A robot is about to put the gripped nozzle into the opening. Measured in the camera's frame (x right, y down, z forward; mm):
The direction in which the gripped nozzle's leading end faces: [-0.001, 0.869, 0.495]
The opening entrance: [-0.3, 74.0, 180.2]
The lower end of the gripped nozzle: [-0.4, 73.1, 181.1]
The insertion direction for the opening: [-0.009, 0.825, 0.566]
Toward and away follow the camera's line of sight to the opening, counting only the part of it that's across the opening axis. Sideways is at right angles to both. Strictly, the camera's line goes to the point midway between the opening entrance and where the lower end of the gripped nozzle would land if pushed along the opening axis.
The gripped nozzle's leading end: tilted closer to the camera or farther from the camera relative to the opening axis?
closer
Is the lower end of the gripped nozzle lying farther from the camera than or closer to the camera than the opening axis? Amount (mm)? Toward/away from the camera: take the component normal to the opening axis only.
farther, 1 mm
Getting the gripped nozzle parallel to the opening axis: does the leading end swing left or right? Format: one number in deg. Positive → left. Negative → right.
+1
